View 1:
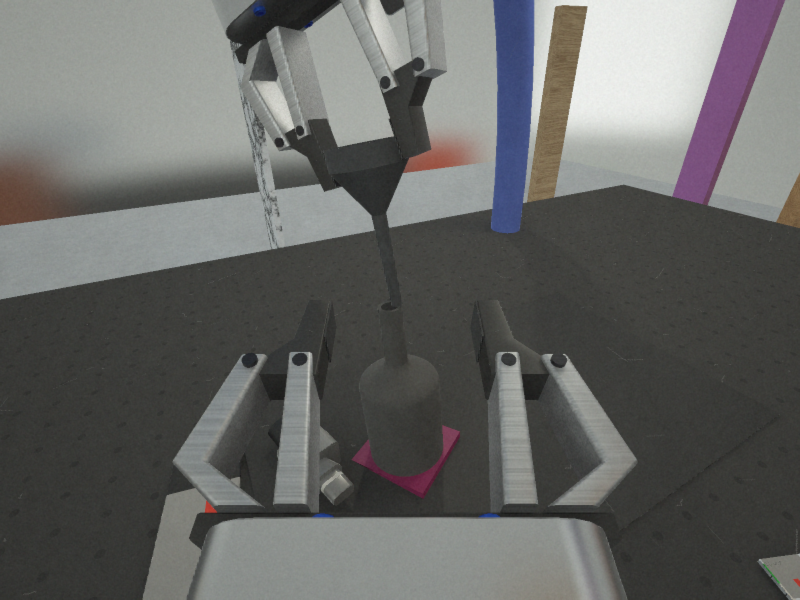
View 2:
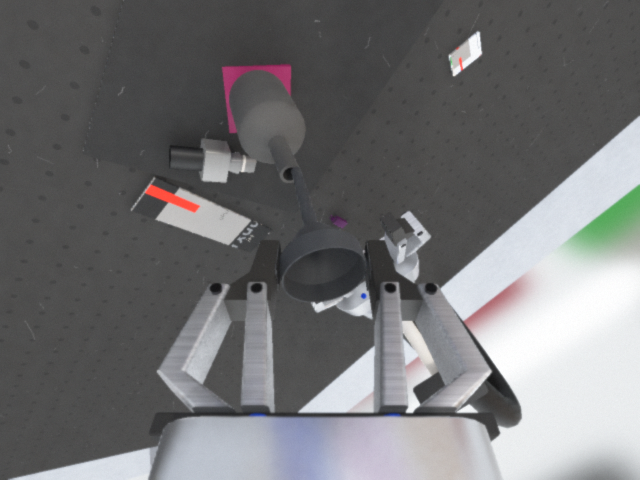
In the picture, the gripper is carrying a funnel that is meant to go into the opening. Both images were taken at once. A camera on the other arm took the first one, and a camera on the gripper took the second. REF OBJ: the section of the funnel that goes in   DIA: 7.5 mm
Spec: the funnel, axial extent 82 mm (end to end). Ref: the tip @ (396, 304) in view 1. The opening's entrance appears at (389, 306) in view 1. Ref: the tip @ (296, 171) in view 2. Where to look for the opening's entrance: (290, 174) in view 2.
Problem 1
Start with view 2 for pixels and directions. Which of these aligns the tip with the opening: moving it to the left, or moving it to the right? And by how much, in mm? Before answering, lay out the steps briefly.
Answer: Tip at (296, 171), opening at (290, 174)
Gap along the axis ≈ 0.6 mm
Pushed straight in, it lands at (295, 170)
Its miss has a component of 6.4 px to the right
Scale that way ≈ 1.65 px/mm
Offset = 6.4 / 1.65 = 3.9 mm
Answer: 3.9 mm left
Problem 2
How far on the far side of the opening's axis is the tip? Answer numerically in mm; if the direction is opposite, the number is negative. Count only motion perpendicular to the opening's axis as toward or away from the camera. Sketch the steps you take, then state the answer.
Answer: View 2: tip at (296, 171), opening at (290, 174)
View 1: tip at (396, 304), opening at (389, 306)
Let g be the gap along the axis, d the offset away from view 2's camera, and s the offset to the right in view 2
s ≈ 3.9 mm
In view 2 it looks -0.4 mm out along the axis: 0.61 g + 0.8 d - 0.01 s = -0.4
In view 1 it looks 0.5 mm out along the axis: 0.88 g - 0.46 d - 0.12 s = 0.5
Solving: g = 0.6 mm, d = -0.9 mm
Answer: -0.9
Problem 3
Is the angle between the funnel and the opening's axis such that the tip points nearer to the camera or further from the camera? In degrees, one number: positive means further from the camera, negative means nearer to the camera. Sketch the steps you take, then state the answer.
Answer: If it were straight, the funnel would be seen about 37° from end-on
It's seen about 34° from end-on
Its tail end leans 37 - 34 = 3° nearer to the camera, so its tip points further from the camera
Answer: 3
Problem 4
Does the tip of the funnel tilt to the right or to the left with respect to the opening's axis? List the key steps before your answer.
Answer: Tip at (296, 171)
50 mm back along its center line: (311, 227)
If it were straight, that would be at (321, 227)
The difference has a component of 9.3 px to the left
At about 2.0 px/mm, that's 9.3 / 2.0 = 4.6 mm
Its tail end leans asin(4.6 / 50) = 5° that way, so its tip points to the right
Answer: right
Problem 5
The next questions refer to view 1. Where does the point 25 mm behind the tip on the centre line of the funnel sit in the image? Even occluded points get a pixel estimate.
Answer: (388, 260)
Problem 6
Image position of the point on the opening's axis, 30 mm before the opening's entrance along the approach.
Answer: (383, 253)
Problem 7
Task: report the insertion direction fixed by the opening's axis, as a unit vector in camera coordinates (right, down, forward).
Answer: [0.10, 0.88, 0.46]
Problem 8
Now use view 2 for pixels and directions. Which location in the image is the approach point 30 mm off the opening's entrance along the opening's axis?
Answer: (304, 205)
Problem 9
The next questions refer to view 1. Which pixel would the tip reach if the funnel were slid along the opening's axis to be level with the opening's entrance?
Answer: (397, 305)
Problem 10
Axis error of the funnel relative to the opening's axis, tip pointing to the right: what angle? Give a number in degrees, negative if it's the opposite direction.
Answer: 4
